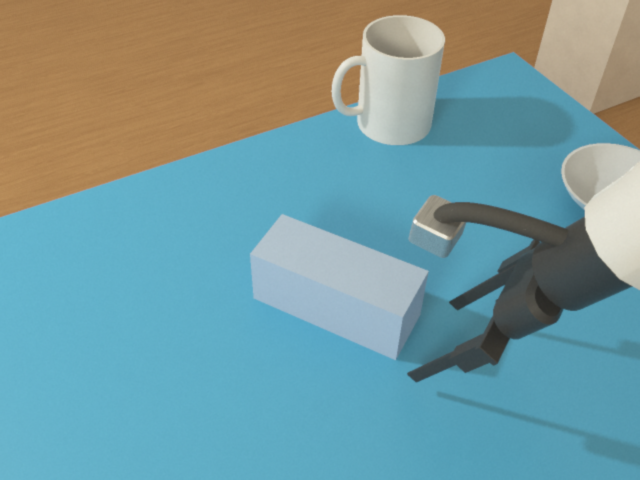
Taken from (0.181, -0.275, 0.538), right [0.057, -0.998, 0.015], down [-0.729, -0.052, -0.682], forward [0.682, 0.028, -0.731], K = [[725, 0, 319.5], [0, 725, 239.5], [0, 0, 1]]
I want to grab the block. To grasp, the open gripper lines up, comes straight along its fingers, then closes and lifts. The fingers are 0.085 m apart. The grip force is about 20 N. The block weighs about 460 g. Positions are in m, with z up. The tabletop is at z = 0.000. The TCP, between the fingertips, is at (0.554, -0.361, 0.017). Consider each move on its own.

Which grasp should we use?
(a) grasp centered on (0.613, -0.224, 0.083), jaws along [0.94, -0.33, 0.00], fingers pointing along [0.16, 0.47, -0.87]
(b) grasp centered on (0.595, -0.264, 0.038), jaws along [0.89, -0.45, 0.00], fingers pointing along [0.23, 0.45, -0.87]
(b)
